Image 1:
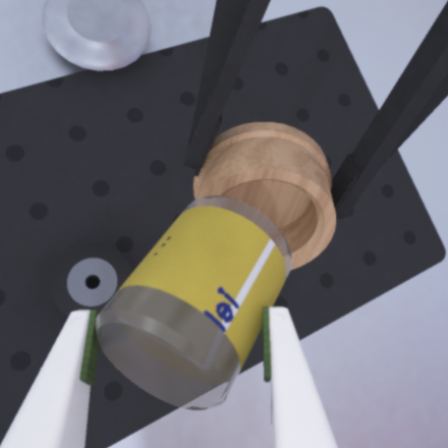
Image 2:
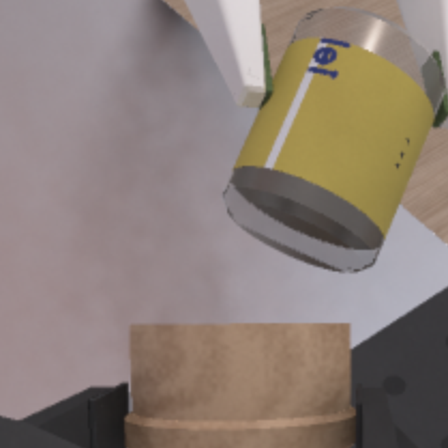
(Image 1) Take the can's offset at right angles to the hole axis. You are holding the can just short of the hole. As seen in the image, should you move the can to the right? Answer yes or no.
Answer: Yes
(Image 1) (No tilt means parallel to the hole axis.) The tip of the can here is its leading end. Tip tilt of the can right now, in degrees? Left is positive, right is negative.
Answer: -25°
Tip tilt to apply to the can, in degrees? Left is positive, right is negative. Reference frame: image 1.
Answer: +25°
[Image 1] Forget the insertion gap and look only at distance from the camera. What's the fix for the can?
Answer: Move it away from the camera.
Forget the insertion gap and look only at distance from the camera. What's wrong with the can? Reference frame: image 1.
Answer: Too close to the camera.
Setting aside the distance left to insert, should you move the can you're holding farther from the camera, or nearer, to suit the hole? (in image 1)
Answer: Farther
